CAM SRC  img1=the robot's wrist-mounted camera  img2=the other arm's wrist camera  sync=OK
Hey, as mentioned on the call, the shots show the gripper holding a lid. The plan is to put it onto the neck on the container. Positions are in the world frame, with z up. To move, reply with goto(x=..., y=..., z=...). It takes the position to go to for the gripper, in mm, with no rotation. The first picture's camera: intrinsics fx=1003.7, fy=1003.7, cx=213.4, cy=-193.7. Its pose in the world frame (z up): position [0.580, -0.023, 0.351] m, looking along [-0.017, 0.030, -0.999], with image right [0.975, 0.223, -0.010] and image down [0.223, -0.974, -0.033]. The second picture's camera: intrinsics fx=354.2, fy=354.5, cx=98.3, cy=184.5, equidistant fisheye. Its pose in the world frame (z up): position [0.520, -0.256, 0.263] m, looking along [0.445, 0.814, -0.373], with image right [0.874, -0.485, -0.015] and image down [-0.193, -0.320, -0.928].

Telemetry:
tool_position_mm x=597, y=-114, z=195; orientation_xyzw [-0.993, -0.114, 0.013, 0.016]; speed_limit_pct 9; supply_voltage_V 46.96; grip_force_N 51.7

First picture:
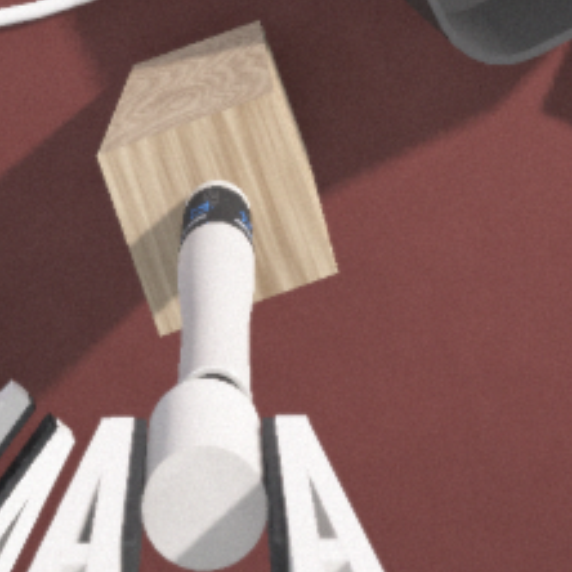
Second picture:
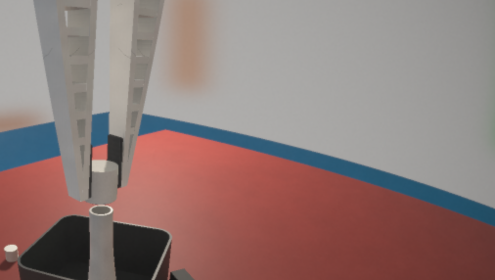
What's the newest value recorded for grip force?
51.7 N
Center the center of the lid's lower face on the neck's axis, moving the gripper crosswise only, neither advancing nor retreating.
goto(x=598, y=-113, z=195)
